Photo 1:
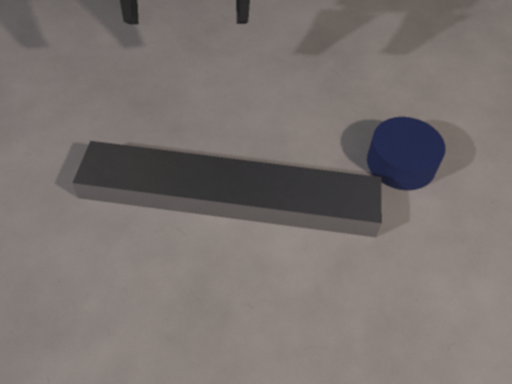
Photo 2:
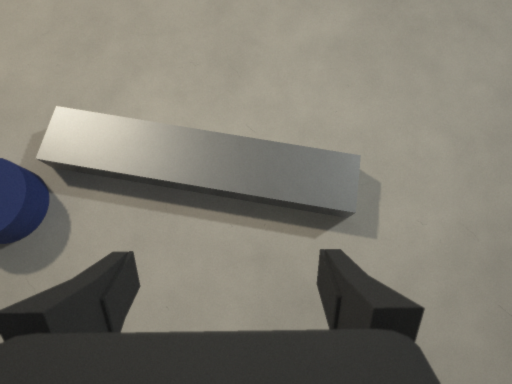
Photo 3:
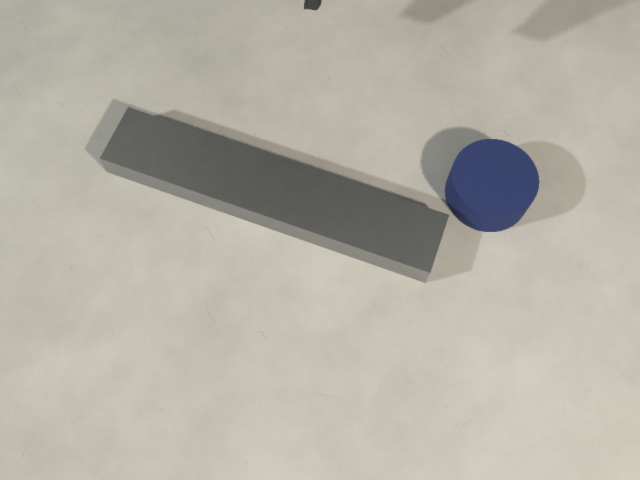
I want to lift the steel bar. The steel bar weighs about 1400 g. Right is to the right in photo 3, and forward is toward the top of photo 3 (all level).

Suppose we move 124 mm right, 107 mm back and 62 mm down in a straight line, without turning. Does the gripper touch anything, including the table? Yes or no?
No
